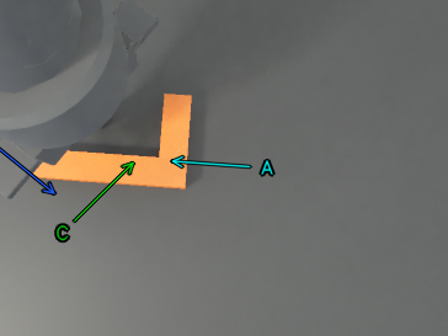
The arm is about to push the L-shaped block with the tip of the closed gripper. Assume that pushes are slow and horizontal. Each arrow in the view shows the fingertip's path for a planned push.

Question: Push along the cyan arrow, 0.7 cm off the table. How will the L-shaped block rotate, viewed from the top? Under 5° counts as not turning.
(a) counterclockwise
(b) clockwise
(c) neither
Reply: c
